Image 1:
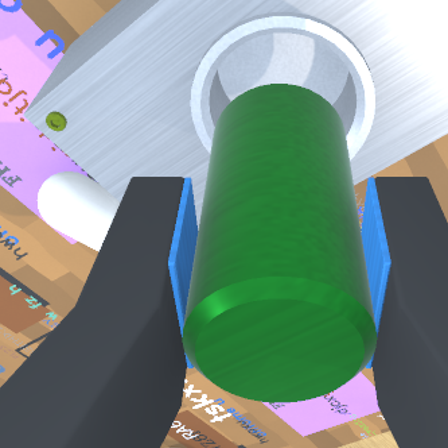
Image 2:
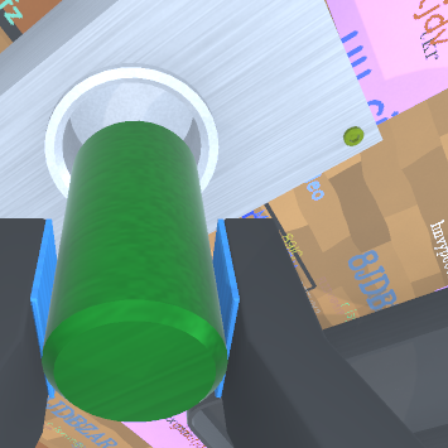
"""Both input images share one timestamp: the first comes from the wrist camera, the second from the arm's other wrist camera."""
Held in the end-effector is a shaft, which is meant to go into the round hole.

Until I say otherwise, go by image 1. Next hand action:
It's lined up and straight, so push it straight in.
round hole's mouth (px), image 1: (282, 111)
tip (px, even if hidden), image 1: (279, 141)
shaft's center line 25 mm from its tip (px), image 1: (279, 215)
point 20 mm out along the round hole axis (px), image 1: (282, 159)
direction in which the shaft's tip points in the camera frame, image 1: [0.00, -0.70, 0.72]
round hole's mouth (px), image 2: (131, 155)
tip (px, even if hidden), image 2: (134, 176)
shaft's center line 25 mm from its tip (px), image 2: (134, 245)
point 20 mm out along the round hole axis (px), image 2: (132, 203)
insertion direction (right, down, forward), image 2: [-0.01, -0.71, 0.70]
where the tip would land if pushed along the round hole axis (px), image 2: (134, 151)
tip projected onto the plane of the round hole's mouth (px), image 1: (280, 115)
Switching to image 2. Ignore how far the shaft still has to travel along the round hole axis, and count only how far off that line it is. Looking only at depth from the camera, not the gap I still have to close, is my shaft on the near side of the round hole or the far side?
It's on the near side.
